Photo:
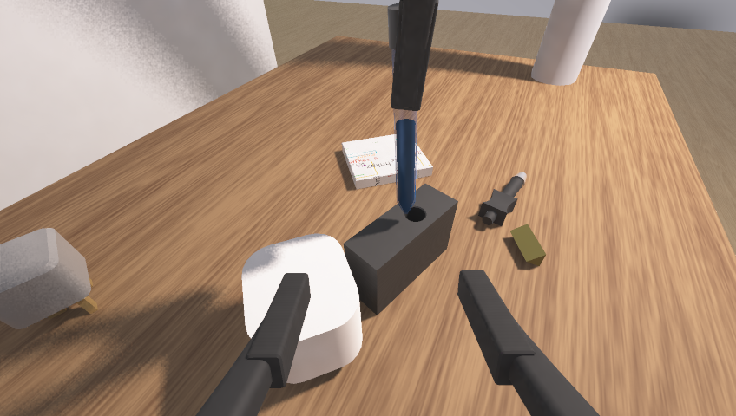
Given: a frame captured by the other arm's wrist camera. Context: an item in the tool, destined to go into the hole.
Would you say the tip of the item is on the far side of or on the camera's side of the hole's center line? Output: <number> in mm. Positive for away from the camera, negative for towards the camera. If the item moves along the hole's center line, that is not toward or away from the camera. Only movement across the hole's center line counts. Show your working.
Lower end at [405, 212], hole at [415, 213]
Gap along the axis ≈ 5.8 mm
Pushed straight in, it lands at [405, 219]
Its miss has a component of 6.9 px towards the camera
Scale that way ≈ 1.22 px/mm
Offset = 6.9 / 1.22 = 5.7 mm
Answer: -5.7
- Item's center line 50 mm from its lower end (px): [405, 132]
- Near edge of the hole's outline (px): [414, 221]
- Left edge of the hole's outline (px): [404, 212]
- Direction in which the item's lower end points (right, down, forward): [0.09, 0.73, 0.68]
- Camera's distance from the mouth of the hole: 18.2 cm
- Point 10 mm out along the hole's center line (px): [416, 200]
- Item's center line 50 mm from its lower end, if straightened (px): [412, 132]
